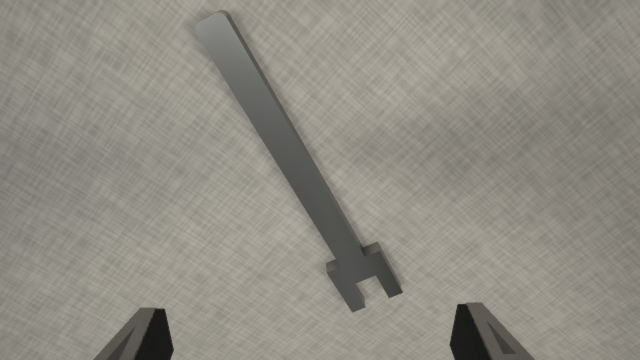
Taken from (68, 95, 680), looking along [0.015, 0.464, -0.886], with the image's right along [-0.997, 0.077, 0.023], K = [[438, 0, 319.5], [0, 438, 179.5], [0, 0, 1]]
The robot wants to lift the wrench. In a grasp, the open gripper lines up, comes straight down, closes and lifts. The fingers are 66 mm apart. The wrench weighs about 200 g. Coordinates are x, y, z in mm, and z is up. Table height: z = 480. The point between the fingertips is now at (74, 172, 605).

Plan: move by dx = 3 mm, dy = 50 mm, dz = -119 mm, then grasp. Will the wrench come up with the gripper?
Yes.

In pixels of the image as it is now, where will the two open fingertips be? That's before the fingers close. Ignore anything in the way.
(249, 224) and (375, 223)

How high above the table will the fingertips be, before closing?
5 mm

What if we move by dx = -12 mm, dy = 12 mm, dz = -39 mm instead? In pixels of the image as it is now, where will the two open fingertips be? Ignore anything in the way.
(248, 261) and (451, 258)

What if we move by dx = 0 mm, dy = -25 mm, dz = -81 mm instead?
(215, 112) and (393, 111)
